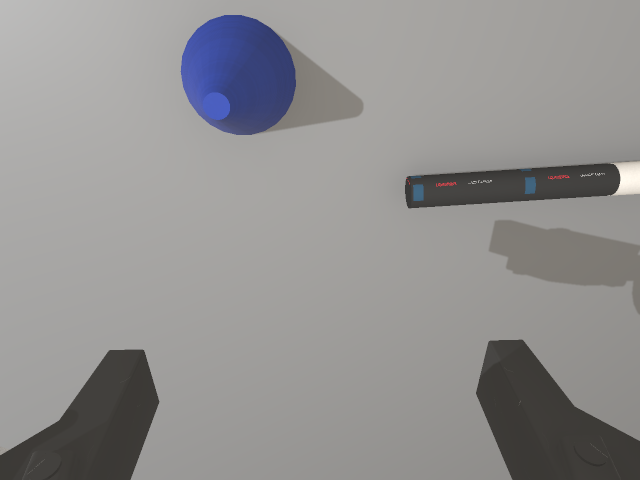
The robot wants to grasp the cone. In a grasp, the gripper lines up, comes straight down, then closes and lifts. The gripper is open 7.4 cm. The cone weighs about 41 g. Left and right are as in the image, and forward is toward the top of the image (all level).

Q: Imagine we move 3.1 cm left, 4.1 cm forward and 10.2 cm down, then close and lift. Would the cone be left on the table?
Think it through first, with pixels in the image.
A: Open fingertips: [133, 94] and [328, 90]
Their height above the table: 3.5 cm
Way in: clear.
The fingers overlap it by 2.0 cm from their tips.
Width at the pads: 2.4 cm
Once gripped, the pads press on it about 20° from head-on.
Weight: about 41 g
Center of mass: [233, 85], 0.1 cm horizontally from the middle of where it's gripped
The pads can hold that.
Answer: No.

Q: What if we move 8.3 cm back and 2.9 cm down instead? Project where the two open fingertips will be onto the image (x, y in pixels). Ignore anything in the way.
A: [219, 471] and [414, 465]

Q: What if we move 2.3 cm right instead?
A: [257, 375] and [584, 367]

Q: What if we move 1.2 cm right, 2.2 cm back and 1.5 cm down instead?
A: [227, 390] and [491, 383]
